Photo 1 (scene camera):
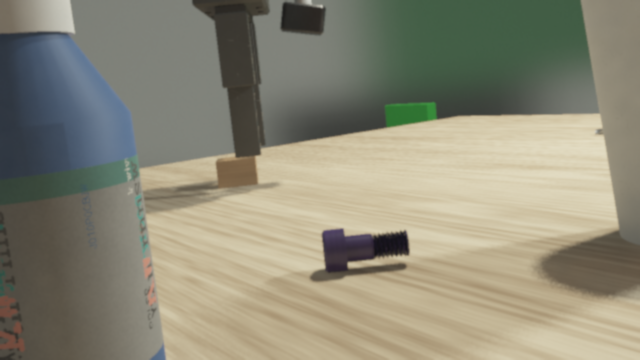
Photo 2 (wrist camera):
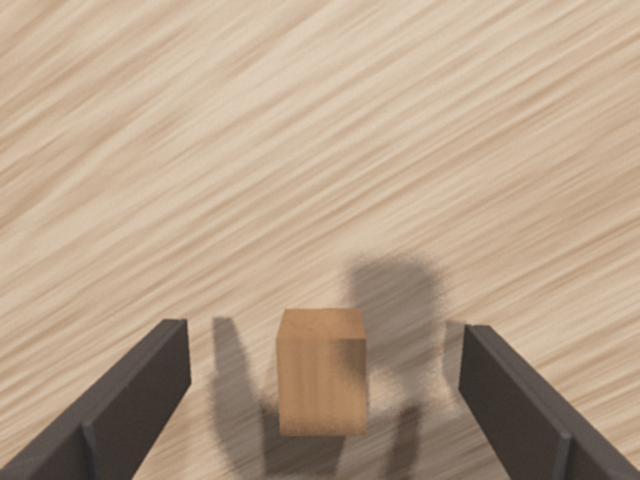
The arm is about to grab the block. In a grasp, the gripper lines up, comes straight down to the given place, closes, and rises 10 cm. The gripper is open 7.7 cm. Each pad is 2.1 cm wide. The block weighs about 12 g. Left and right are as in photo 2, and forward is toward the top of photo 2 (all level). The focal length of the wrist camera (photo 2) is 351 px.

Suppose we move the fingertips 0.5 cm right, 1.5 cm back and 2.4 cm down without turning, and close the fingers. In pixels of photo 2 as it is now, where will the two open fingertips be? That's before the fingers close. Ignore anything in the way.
(232, 355) and (446, 360)

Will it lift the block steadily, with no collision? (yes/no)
yes

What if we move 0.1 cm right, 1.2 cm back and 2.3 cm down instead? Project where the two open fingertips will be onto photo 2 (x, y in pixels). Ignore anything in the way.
(221, 349) and (438, 353)

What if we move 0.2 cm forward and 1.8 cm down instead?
(210, 318) and (440, 322)

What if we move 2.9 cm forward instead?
(182, 252) and (469, 256)

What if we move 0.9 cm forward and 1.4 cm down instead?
(204, 302) and (446, 306)

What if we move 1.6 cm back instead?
(193, 401) and (454, 407)
